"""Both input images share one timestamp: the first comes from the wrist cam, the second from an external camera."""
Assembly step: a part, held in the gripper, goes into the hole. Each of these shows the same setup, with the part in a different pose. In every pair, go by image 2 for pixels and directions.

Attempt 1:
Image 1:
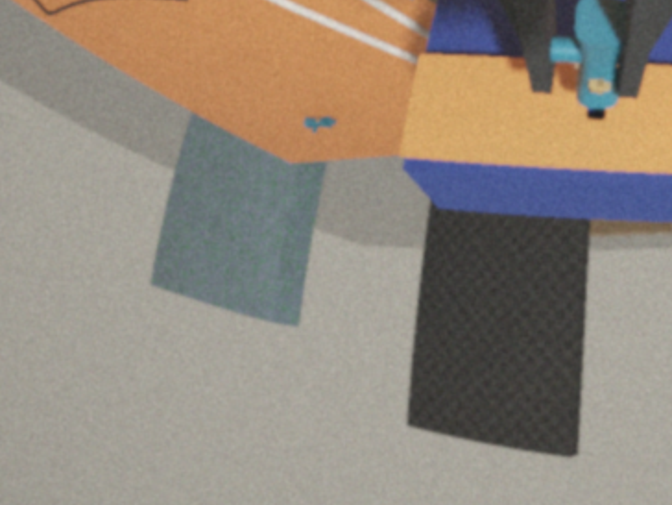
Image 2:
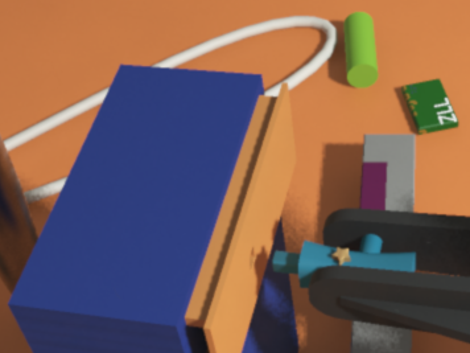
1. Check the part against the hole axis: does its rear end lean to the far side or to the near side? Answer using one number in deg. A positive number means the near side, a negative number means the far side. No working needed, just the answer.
0
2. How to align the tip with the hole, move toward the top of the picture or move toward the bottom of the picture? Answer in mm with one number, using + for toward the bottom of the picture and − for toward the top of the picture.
0.0
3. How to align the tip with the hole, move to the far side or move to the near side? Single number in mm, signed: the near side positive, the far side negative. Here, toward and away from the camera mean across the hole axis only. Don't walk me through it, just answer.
0.0
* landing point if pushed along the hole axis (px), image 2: (252, 258)

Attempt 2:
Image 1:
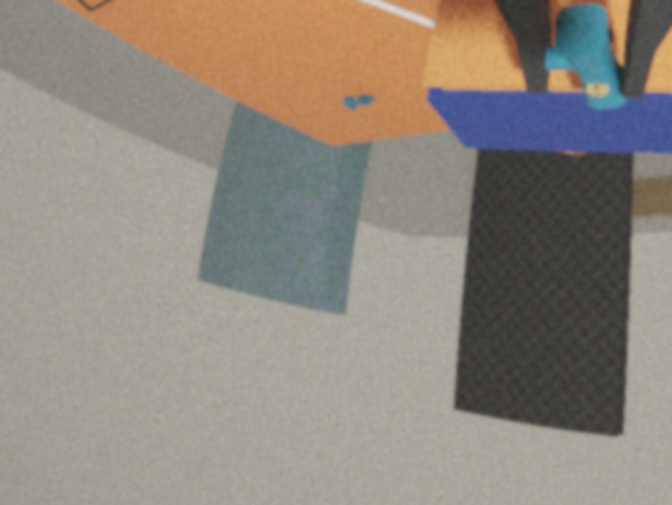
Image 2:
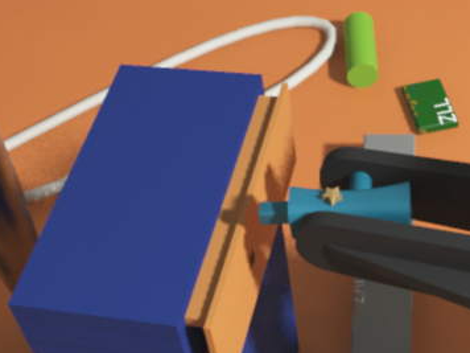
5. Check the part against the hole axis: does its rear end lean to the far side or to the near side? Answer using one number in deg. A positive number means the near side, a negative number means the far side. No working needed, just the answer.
-3
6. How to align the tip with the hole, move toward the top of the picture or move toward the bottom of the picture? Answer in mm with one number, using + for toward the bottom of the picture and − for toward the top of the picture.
11.1
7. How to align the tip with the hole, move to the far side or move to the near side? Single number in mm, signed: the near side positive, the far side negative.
-17.7
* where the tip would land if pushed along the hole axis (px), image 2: (239, 211)

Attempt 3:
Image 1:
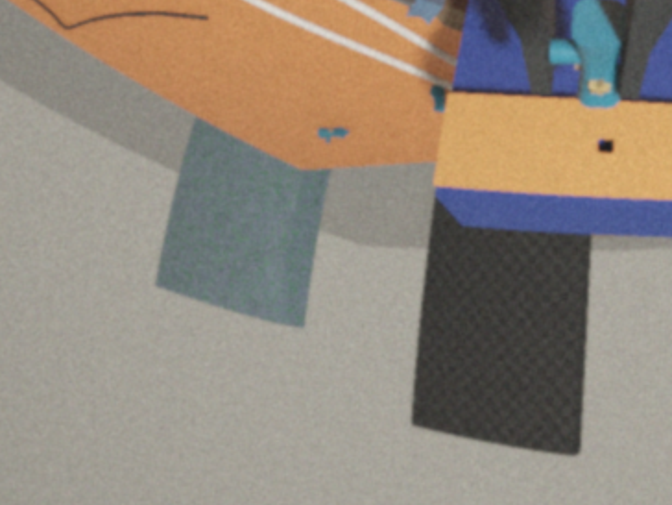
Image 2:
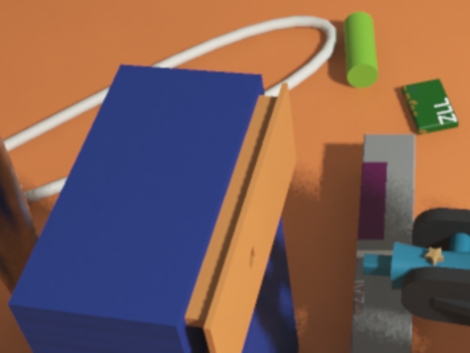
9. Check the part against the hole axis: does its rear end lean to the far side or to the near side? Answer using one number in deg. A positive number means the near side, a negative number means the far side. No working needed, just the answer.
0
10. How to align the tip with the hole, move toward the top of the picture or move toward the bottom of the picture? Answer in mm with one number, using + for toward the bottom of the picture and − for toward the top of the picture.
1.8
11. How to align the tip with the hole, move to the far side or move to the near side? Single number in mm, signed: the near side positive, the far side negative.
2.3
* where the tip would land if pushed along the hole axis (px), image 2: (255, 251)

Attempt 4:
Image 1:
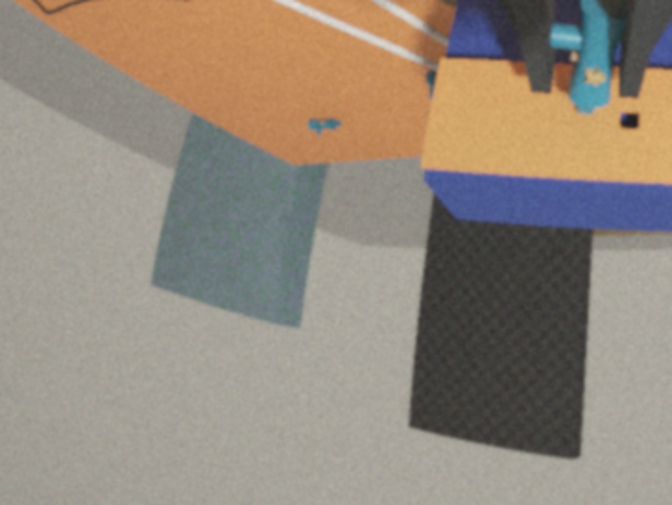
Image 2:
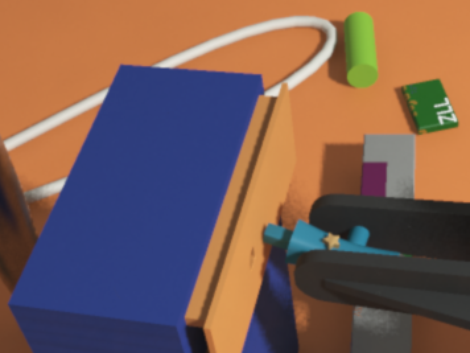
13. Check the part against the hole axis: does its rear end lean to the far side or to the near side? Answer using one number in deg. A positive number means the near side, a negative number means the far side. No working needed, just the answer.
-6
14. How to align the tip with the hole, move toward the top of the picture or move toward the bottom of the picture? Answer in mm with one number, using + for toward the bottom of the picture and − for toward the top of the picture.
7.1
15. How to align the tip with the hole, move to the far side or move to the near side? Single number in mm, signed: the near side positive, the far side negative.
8.4
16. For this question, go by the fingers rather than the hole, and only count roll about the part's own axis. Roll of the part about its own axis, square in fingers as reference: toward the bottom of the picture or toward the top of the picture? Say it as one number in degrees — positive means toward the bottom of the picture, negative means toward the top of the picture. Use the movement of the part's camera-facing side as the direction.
1
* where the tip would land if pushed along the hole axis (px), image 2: (262, 231)

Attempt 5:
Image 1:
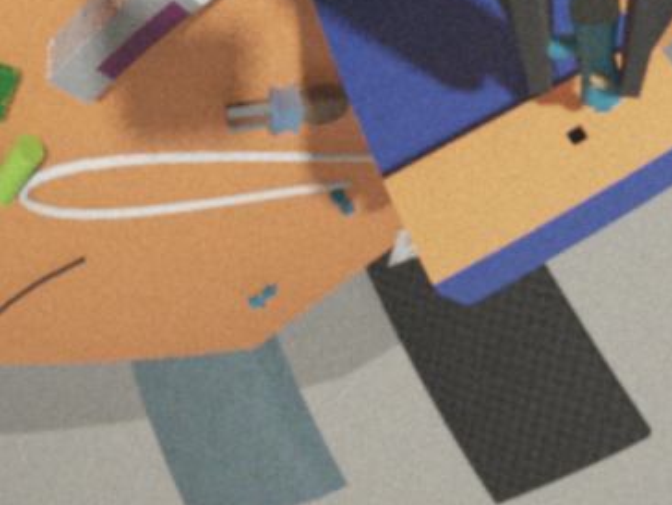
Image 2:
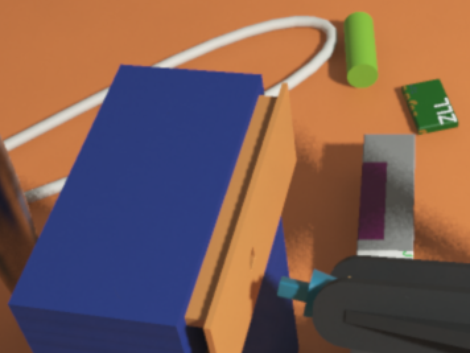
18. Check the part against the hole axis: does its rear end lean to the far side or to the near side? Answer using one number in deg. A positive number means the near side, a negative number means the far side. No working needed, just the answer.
-8
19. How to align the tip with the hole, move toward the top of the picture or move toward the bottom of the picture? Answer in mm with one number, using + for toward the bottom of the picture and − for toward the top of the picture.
-6.0
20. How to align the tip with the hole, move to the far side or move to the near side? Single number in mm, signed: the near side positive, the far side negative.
-4.5
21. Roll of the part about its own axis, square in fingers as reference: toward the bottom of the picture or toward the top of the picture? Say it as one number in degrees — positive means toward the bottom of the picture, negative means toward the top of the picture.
4
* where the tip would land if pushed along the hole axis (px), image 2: (245, 281)

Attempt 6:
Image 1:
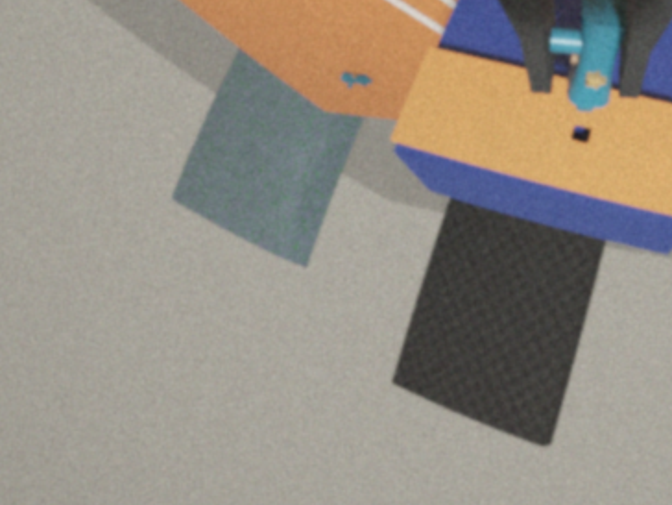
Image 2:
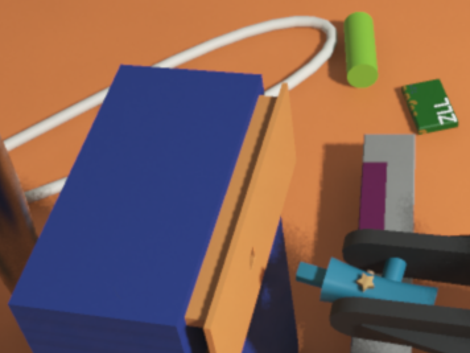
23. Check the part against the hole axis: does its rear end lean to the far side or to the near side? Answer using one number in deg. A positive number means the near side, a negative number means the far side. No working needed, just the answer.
-6
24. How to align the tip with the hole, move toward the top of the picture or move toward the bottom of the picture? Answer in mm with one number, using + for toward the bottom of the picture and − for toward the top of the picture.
-1.8
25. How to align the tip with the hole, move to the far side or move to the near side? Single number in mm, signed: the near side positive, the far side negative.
2.1
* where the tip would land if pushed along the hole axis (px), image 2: (253, 265)
